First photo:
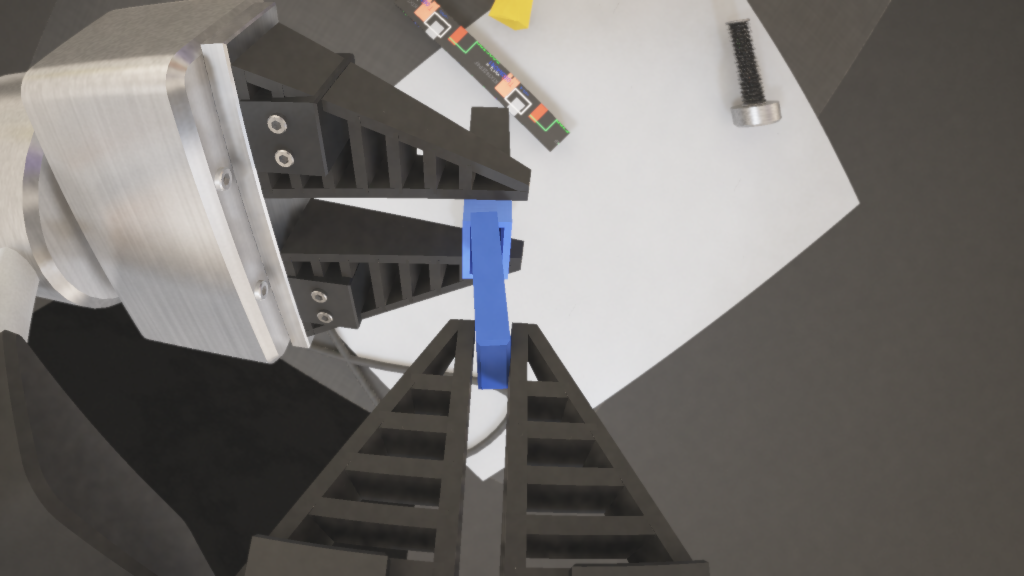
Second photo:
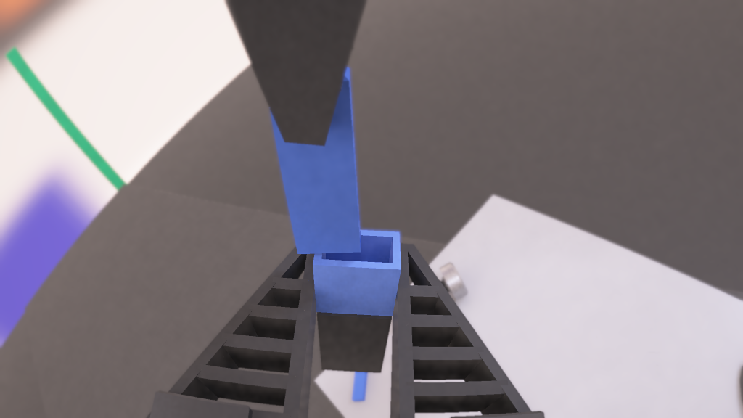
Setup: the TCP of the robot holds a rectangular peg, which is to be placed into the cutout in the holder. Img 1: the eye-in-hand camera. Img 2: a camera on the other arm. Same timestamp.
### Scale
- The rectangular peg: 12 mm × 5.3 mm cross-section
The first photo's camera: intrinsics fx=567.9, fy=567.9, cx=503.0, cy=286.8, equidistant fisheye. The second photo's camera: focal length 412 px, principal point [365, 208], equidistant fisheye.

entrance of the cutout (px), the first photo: [486, 251]
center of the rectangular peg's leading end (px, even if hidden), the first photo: [484, 234]
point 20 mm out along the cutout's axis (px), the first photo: [484, 325]
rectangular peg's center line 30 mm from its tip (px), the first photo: [492, 344]
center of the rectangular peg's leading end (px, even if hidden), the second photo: [330, 245]
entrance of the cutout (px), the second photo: [358, 247]
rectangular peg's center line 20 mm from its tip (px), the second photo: [318, 158]
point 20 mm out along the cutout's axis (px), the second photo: [362, 165]
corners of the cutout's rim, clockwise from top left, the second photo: [325, 233], [392, 236], [392, 263], [321, 259]
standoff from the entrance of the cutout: 1 mm
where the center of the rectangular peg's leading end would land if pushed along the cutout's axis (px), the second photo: [330, 248]
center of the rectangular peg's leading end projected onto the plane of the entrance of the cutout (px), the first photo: [484, 232]

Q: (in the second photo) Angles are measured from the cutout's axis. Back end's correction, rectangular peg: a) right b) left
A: a

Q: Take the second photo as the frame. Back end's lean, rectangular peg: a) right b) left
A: b

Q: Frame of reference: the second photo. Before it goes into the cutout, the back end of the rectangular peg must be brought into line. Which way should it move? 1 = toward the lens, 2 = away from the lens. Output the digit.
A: 1

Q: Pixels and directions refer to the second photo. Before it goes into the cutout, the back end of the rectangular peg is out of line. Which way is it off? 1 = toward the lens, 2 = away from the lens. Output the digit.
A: 2

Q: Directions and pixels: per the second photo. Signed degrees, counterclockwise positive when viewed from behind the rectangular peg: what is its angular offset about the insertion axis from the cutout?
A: +2

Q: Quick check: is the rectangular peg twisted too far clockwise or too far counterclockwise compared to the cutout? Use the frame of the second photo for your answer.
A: counterclockwise

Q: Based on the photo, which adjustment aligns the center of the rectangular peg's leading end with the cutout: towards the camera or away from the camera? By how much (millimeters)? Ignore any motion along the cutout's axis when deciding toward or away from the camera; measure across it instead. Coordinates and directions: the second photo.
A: 0 mm

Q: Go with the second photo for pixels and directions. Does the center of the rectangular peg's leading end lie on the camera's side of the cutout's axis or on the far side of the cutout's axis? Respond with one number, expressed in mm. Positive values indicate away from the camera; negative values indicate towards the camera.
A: 0

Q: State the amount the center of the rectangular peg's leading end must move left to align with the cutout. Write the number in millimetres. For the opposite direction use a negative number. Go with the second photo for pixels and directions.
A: -5

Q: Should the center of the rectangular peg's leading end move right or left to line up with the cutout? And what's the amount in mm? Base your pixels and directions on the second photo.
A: right, 5 mm

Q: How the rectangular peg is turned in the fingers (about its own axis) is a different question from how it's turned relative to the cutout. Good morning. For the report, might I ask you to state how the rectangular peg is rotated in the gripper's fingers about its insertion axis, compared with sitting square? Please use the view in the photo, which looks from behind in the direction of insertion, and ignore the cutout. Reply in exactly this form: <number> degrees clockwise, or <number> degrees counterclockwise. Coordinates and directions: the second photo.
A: 3 degrees counterclockwise

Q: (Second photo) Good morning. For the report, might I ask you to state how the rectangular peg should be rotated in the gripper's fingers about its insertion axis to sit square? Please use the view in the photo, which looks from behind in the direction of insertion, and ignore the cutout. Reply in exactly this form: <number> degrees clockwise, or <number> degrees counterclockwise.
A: 3 degrees clockwise

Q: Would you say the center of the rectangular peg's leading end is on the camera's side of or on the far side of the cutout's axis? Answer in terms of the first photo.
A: camera's side

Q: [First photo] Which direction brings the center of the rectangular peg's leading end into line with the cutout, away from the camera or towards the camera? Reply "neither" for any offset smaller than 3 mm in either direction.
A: away

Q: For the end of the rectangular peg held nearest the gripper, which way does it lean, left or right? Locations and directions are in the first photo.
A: right

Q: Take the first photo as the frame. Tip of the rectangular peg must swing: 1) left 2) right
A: 2
